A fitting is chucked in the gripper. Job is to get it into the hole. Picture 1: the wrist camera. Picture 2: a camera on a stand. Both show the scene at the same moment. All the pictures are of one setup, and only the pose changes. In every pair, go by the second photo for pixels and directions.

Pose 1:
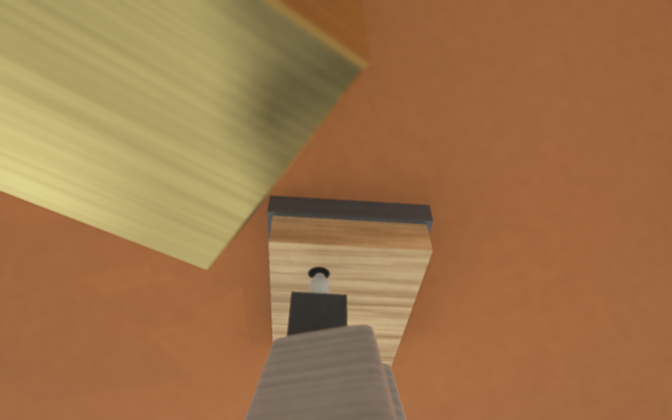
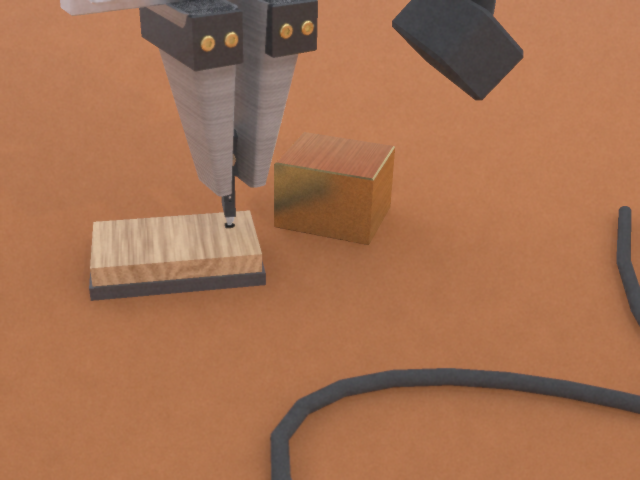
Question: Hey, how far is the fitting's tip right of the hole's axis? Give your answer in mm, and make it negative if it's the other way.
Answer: 0.2

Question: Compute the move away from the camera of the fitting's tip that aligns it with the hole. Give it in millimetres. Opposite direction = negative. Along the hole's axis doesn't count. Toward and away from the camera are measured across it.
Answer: 0.2

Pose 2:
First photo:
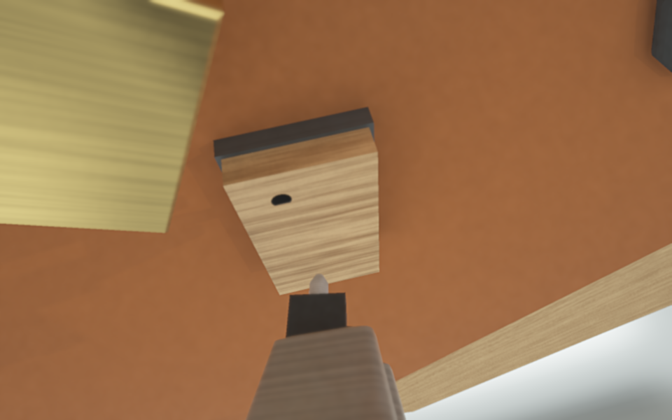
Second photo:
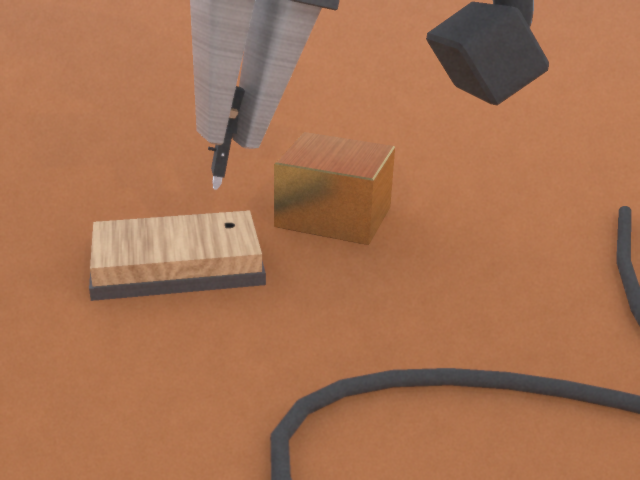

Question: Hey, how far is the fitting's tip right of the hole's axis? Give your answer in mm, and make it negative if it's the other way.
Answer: -4.7

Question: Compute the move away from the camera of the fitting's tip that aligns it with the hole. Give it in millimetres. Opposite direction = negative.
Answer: 5.2
